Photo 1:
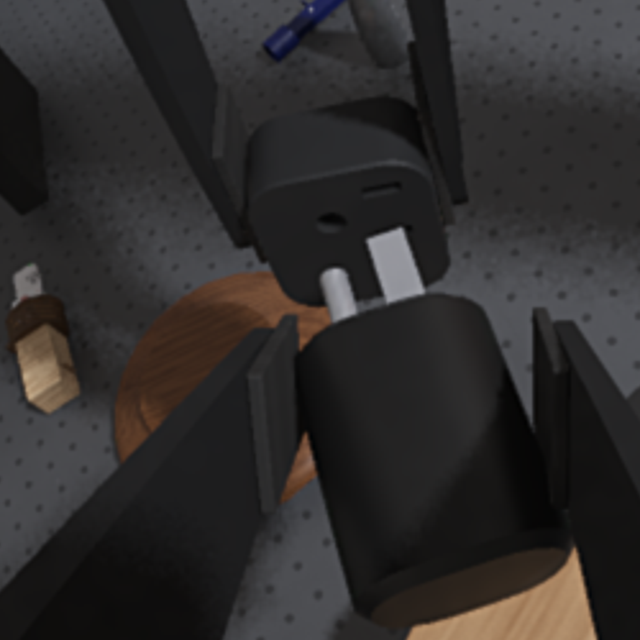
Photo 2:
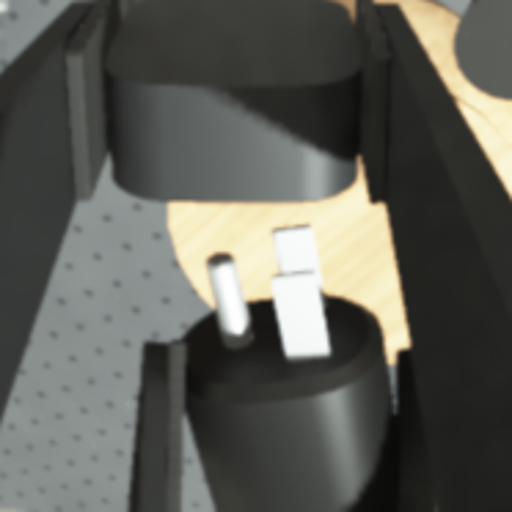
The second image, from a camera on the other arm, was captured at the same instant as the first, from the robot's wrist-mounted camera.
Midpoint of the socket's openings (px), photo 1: (361, 217)
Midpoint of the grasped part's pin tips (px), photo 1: (364, 264)
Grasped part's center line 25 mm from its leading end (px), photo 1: (401, 383)
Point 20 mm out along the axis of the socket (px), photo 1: (370, 302)
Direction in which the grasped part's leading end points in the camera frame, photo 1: [-0.31, -0.73, 0.62]
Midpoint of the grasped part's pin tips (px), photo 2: (258, 253)
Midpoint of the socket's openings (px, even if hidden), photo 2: (256, 162)
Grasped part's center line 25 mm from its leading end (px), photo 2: (283, 374)
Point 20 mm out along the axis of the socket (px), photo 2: (257, 274)
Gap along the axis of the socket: 14.0 mm
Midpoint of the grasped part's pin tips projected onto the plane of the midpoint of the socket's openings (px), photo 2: (257, 172)
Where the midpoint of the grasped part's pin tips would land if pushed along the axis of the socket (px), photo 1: (358, 205)
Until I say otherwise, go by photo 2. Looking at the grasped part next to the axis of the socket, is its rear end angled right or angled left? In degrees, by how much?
Right, 9 deg
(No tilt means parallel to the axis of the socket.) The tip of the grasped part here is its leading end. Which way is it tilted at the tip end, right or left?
left
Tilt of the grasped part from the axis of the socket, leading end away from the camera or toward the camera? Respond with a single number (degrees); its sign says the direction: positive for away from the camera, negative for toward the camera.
-2
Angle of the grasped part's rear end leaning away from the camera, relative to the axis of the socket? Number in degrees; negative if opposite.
2
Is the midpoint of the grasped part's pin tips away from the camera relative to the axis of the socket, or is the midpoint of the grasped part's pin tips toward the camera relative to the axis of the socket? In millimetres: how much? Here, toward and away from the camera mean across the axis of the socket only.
Toward, 3.3 mm
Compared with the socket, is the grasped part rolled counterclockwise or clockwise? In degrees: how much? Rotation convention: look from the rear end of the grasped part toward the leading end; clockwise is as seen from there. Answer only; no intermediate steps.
0 deg
